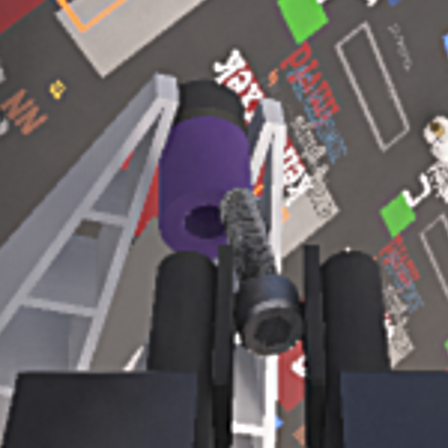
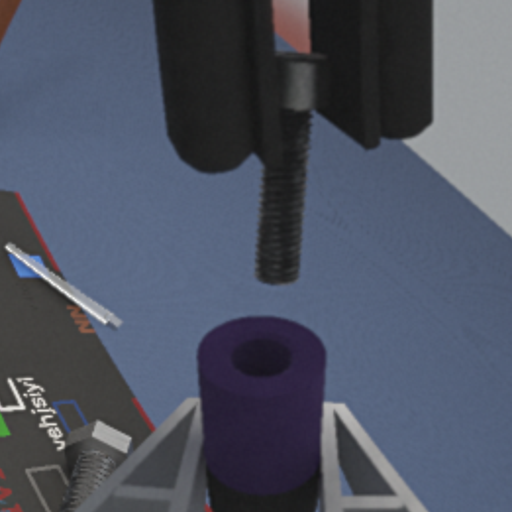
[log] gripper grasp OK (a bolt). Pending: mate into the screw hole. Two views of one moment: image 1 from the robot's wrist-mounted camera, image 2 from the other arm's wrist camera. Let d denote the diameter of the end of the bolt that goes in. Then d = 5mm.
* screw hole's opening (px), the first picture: (207, 225)
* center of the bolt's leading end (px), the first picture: (238, 203)
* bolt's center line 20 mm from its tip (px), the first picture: (267, 310)
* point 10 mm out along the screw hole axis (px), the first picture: (211, 284)
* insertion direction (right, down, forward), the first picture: [-0.08, -0.52, 0.85]
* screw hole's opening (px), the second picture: (261, 353)
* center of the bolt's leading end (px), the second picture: (276, 277)
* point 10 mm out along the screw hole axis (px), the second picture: (261, 267)
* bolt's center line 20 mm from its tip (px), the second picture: (291, 88)
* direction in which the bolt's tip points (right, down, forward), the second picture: [-0.10, 0.96, 0.24]
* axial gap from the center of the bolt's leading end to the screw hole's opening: 0.0037 m
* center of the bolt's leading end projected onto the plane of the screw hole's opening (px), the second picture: (275, 306)
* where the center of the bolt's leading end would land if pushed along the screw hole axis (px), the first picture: (236, 182)
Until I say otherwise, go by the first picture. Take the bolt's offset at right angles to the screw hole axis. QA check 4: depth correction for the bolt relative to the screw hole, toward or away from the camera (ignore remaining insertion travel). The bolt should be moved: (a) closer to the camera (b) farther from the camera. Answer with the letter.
b
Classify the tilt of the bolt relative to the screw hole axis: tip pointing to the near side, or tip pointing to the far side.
far side
